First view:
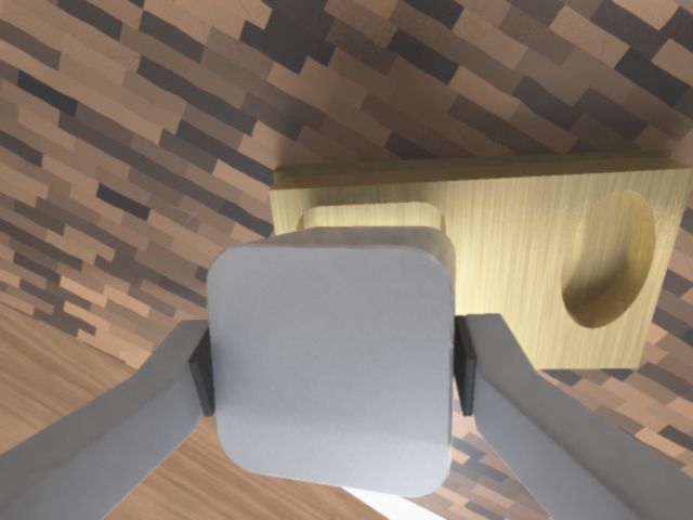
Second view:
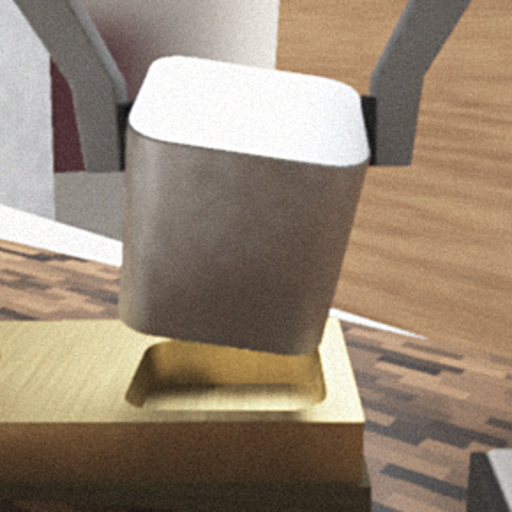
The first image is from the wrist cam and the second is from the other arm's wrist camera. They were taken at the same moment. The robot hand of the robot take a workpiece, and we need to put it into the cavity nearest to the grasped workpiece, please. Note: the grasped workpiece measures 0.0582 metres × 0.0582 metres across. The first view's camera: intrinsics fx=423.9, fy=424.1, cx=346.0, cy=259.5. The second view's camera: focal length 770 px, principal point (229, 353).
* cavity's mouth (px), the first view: (372, 272)
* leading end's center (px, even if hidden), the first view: (371, 307)
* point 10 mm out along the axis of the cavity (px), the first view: (371, 284)
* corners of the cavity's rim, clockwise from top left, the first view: (292, 207), (447, 200), (442, 329), (309, 332)
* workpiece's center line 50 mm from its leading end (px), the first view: (329, 360)
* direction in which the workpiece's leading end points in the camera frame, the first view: [0.26, -0.15, 0.95]
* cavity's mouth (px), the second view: (228, 370)
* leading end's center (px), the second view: (225, 288)
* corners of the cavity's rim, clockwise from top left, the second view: (149, 339), (318, 338), (330, 409), (117, 410)
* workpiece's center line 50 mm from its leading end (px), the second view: (249, 129)
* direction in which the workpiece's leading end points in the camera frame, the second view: [-0.13, 0.77, 0.62]
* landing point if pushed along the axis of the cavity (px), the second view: (228, 370)
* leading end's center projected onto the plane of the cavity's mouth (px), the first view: (372, 272)
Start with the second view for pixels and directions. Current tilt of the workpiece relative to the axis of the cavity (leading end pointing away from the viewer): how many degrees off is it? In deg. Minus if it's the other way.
19
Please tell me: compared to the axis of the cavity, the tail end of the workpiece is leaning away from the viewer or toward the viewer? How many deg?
toward, 19°
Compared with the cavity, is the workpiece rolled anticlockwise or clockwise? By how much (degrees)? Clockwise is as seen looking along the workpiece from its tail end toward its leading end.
0°
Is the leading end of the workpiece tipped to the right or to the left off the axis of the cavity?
left
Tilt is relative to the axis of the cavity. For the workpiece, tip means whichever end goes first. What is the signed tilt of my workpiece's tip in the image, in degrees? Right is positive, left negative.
-9°
